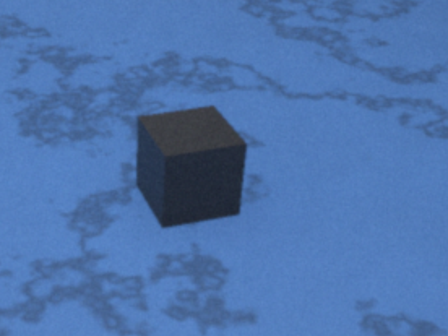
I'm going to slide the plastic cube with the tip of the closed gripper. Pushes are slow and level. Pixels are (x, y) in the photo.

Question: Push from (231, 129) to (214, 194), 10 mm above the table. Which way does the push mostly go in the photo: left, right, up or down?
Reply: down

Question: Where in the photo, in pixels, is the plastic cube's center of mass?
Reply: (188, 165)

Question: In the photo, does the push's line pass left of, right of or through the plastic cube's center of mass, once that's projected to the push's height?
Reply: Right of it

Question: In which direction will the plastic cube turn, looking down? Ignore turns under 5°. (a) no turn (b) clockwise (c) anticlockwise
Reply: b
